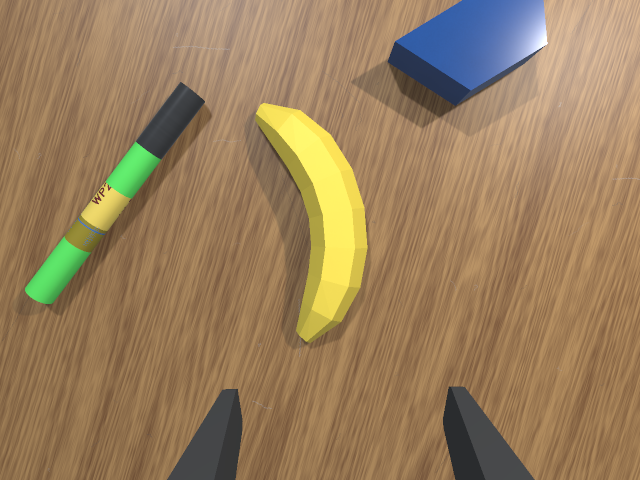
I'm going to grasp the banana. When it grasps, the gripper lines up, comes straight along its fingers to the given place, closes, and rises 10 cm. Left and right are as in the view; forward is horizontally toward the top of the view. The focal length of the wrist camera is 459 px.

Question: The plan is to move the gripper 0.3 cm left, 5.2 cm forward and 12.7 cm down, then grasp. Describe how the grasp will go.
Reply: It's held firmly, and lifts cleanly.

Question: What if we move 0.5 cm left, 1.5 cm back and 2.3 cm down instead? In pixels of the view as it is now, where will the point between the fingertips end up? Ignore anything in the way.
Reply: (323, 424)

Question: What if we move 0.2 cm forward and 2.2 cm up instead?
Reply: (346, 428)

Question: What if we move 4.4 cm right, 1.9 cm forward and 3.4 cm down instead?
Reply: (465, 314)

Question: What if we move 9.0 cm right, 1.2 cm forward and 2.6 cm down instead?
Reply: (609, 339)

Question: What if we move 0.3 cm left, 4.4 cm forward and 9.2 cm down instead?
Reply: (328, 241)

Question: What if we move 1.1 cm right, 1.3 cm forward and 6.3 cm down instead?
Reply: (362, 315)

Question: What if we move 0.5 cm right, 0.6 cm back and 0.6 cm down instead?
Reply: (359, 418)
